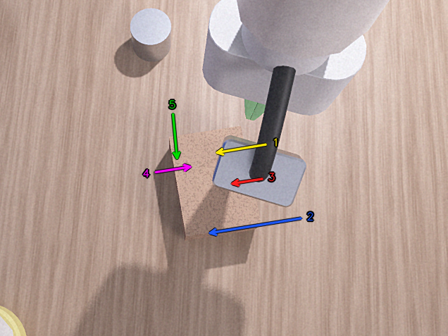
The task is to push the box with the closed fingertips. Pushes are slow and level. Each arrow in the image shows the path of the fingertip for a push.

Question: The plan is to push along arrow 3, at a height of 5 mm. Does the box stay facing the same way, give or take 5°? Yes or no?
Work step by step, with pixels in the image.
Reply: The push goes from [262, 178] to [232, 183].
In the image, it goes mostly left.
The center of mass is at [212, 183].
The push's line passes through the center of mass.
Pushing left, through the center of mass, slides it with almost no turn.
Answer: Yes
